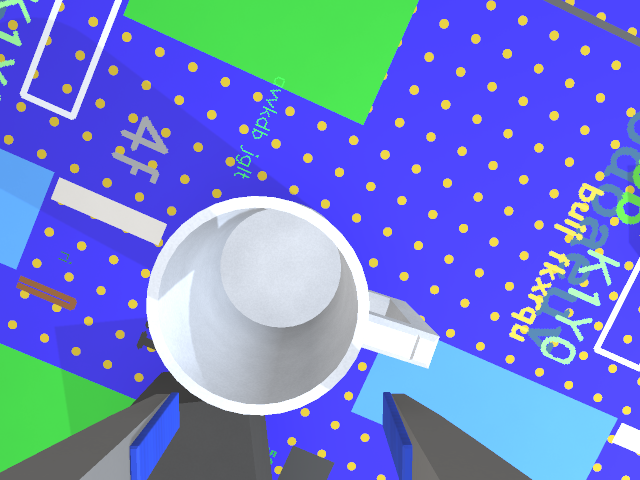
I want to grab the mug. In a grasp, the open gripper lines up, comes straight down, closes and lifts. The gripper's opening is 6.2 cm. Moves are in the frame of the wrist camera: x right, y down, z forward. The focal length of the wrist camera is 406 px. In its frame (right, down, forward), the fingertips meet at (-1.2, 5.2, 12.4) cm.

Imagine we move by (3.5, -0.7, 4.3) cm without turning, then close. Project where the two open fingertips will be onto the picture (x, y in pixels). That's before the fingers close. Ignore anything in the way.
(301, 347) and (451, 347)

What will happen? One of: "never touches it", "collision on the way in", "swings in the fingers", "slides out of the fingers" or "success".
collision on the way in

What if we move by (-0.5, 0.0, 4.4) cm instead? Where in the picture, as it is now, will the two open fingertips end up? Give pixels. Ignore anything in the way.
(203, 364) and (353, 364)

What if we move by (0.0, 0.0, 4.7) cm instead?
(218, 362) and (365, 362)

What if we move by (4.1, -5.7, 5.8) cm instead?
(316, 227) and (454, 227)

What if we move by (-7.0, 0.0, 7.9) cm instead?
(93, 343) and (218, 343)

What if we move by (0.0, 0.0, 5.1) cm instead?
(220, 359) and (364, 359)

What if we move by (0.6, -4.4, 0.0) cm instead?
(198, 263) and (401, 264)
